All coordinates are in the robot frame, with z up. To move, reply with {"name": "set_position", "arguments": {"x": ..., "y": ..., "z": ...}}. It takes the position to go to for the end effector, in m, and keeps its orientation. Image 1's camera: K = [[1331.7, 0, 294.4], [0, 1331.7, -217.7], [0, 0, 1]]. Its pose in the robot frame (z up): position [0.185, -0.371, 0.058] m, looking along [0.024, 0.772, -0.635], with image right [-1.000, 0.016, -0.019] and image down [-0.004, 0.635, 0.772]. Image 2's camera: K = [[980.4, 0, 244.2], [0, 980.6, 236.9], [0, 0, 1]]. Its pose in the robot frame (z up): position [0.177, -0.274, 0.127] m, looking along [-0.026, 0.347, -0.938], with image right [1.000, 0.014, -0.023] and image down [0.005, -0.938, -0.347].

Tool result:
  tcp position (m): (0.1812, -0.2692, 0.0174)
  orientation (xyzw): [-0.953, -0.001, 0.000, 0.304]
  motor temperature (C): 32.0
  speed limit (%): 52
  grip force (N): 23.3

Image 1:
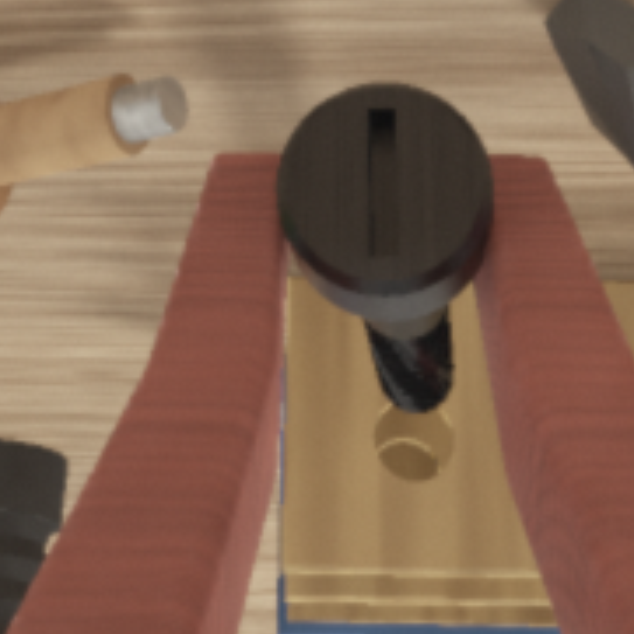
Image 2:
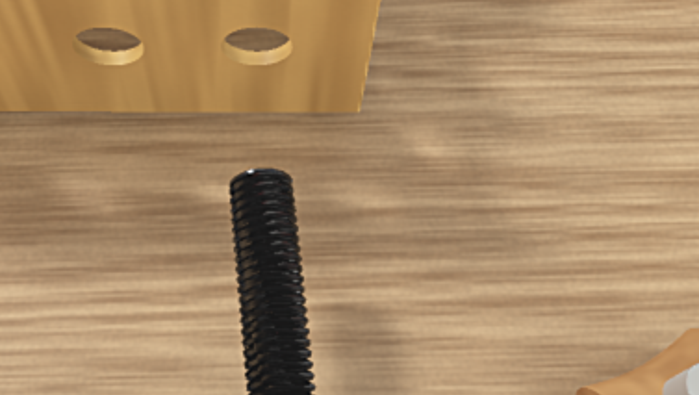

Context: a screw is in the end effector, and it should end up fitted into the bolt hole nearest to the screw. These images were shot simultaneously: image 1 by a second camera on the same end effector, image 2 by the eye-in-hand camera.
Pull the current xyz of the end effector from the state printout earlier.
(0.1812, -0.2692, 0.0174)
